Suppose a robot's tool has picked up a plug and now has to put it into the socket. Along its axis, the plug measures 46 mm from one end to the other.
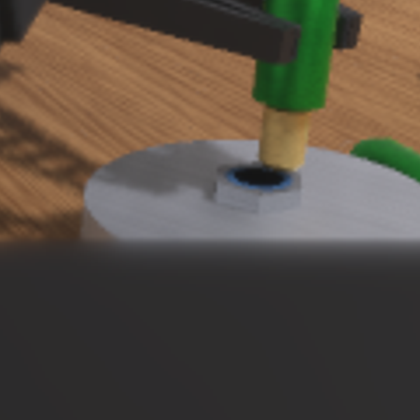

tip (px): (279,166)
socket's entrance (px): (259,177)
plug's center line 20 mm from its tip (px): (292,71)
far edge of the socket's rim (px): (260,168)
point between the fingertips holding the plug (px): (322,39)
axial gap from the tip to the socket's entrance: 1.6 mm
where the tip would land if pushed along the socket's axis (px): (279,174)
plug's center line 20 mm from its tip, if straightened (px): (289,72)

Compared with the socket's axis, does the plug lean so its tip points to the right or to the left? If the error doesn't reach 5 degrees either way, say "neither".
neither

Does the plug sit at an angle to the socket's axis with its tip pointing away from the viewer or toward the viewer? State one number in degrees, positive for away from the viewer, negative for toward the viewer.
-3
